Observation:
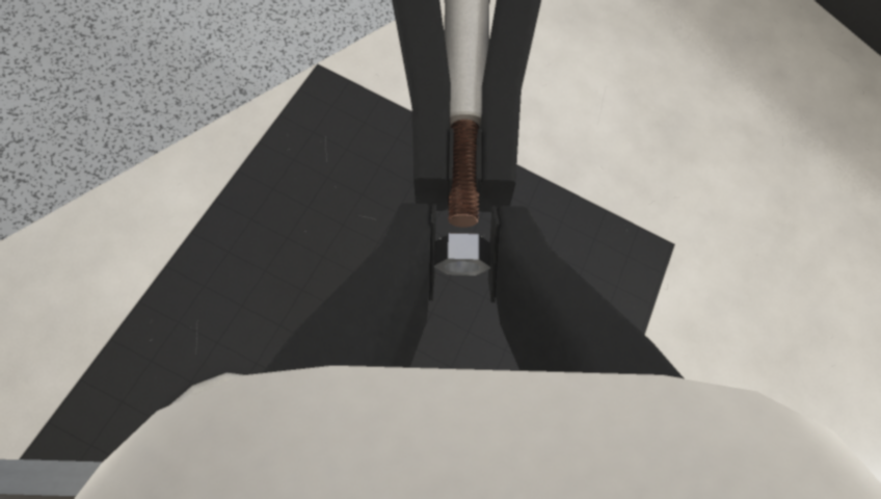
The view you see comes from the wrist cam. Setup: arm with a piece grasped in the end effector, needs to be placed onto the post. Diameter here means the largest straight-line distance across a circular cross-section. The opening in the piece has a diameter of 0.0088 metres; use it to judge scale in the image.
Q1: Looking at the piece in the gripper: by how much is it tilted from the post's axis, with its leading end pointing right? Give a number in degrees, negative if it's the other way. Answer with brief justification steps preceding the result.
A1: Leading end at [462, 242]
10 mm back along its center line: [462, 279]
If it were straight, that would be at [462, 279]
The difference has a component of 0.0 px left
At about 3.98 px/mm, that's 0.0 / 3.98 = 0.0 mm
Its back end leans asin(0.0 / 10) = 0° that way
=> 0
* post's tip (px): [463, 221]
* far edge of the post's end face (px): [463, 227]
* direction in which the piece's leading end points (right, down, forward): [0.03, -0.94, 0.34]
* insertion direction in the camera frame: [0.03, -0.94, 0.34]
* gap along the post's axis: 5.6 mm
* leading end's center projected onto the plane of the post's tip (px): [463, 221]
